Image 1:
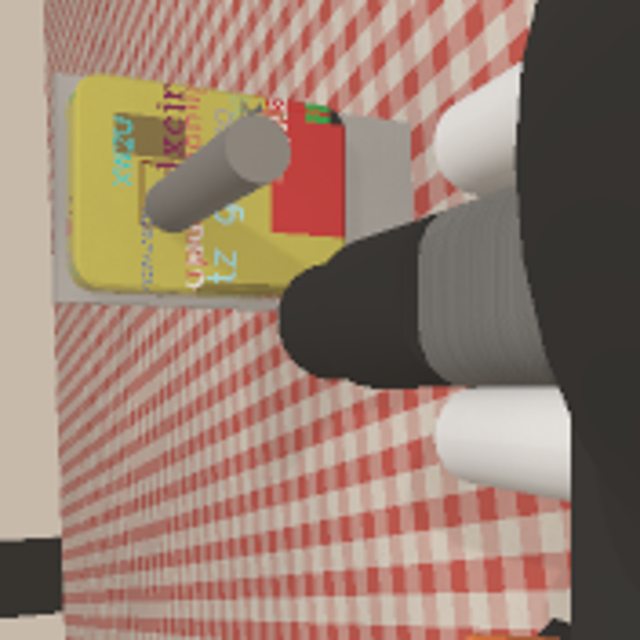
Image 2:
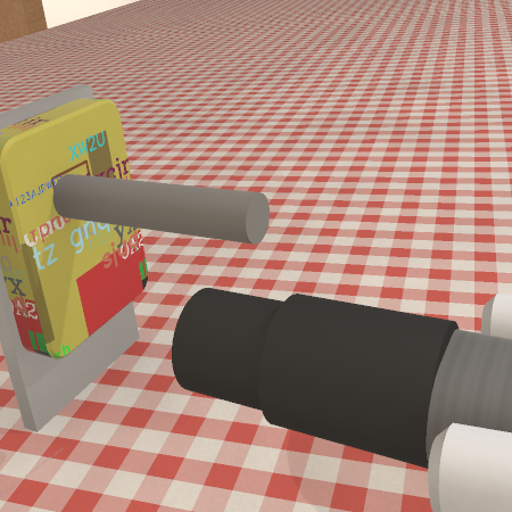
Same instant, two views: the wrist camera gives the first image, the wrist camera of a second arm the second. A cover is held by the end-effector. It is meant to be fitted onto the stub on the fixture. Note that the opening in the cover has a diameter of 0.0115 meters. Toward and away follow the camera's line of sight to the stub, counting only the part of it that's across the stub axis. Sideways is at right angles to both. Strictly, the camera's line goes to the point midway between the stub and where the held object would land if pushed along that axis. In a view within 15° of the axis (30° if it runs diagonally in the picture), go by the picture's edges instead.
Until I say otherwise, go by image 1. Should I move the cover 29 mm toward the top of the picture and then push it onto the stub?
Yes. It's already straight, so go ahead.
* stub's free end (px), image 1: (258, 148)
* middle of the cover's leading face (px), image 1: (331, 322)
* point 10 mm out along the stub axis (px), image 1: (281, 132)
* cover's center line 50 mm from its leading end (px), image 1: (506, 290)
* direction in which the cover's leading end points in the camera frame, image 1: [-0.46, 0.00, 0.89]
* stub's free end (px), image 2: (258, 218)
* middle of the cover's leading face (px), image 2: (199, 338)
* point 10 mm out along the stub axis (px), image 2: (303, 223)
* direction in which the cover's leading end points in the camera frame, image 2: [-0.87, -0.10, 0.49]
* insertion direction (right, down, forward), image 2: [-0.87, -0.10, 0.49]
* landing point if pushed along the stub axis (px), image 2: (198, 338)
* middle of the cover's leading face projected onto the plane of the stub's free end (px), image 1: (330, 322)
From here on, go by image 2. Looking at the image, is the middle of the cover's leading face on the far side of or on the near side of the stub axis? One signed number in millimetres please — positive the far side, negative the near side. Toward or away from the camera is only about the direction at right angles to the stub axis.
-16
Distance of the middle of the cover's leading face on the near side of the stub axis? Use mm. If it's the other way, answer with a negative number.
16
